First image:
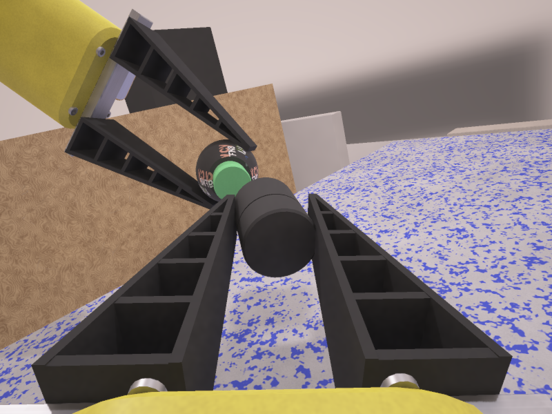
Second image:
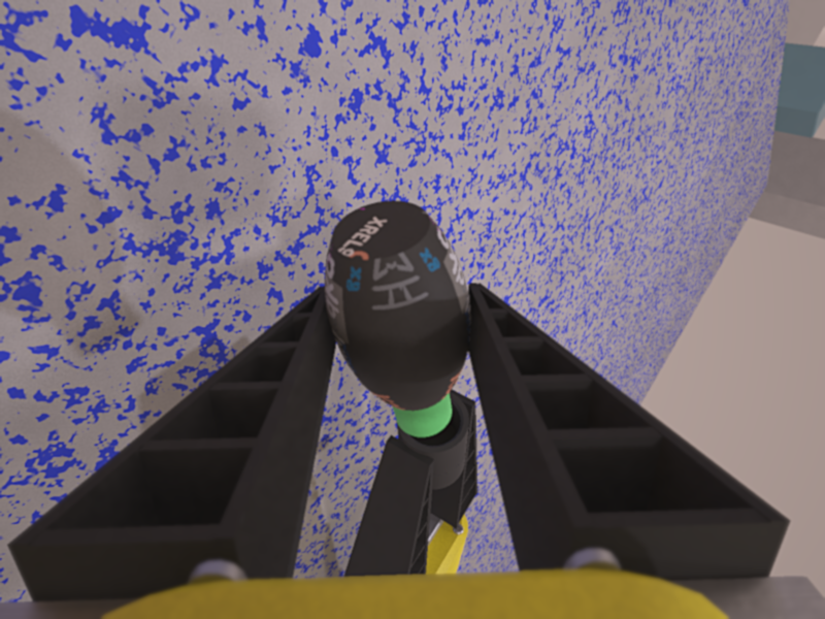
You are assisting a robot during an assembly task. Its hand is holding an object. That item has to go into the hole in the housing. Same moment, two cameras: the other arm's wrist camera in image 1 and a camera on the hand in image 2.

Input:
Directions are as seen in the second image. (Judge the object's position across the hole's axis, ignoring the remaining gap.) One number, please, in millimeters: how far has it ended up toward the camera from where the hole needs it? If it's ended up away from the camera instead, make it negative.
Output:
+10.1 mm

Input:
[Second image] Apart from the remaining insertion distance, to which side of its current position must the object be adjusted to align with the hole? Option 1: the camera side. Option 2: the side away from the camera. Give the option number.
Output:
2

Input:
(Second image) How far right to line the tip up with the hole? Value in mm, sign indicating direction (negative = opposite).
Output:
2.8

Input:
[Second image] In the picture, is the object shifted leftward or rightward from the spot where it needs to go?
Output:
It's shifted leftward.

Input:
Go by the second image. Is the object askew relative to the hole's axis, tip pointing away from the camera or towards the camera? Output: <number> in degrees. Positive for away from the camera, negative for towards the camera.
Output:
-5

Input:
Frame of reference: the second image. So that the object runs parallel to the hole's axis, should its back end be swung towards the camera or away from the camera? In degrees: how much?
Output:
towards, 5°

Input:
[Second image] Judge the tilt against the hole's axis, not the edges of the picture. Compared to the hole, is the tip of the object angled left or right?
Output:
Right.

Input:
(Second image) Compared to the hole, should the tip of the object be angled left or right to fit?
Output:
Left.
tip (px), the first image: (232, 184)
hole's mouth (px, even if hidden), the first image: (264, 207)
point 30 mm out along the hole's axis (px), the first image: (252, 182)
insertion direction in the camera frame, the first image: [0.21, 0.39, -0.90]
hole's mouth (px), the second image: (432, 418)
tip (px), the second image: (423, 413)
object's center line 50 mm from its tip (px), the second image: (394, 288)
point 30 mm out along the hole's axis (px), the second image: (432, 368)
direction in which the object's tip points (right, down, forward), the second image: [0.15, 0.72, 0.68]
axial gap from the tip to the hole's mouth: 21.0 mm
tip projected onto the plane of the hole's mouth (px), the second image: (424, 446)
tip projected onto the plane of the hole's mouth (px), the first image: (238, 202)
